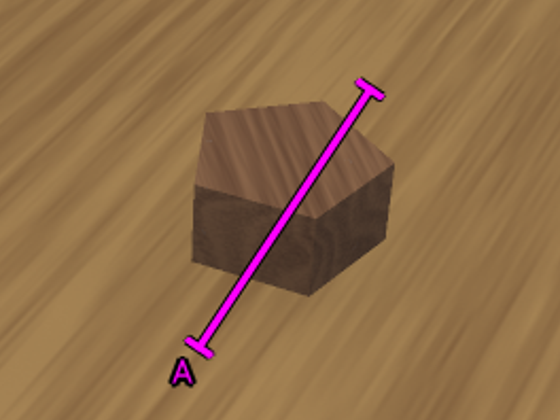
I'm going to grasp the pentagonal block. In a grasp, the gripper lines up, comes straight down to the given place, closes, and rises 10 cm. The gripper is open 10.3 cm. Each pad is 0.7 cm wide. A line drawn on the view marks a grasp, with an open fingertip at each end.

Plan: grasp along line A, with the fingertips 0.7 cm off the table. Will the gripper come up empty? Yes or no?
No
